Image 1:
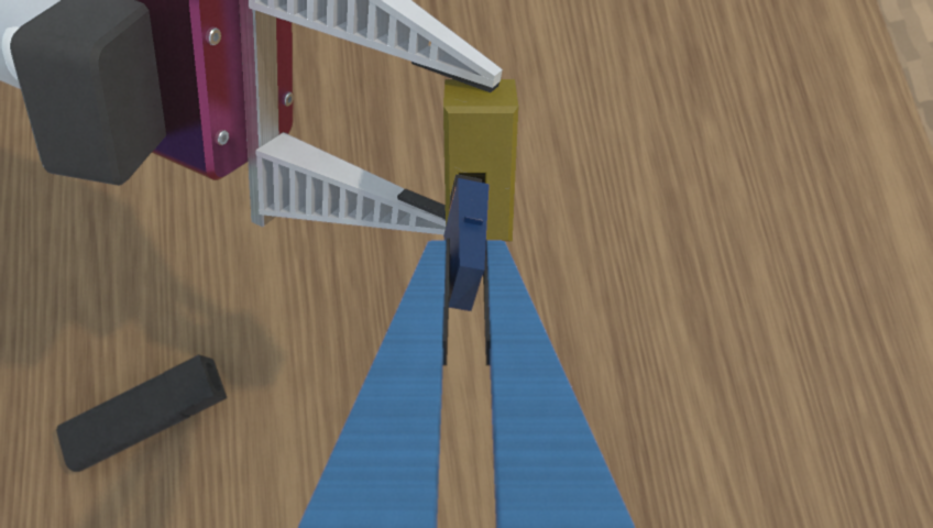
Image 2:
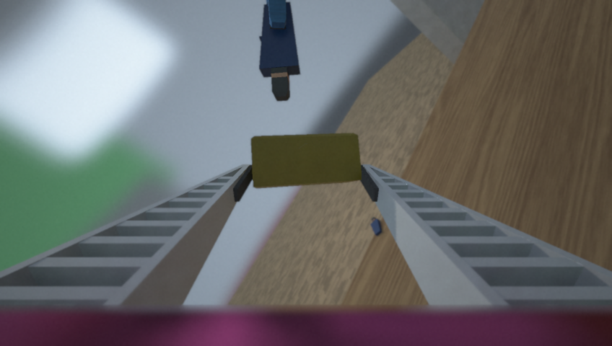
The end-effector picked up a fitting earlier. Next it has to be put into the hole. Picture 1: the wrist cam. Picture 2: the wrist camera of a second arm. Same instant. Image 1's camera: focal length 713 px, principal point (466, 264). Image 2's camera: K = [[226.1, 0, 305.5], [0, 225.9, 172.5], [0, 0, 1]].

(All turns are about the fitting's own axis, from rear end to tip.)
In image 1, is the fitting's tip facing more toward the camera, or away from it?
away
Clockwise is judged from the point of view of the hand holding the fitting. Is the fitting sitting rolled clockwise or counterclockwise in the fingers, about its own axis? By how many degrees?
clockwise, 13°
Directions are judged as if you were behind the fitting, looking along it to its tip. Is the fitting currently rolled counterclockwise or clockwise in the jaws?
clockwise
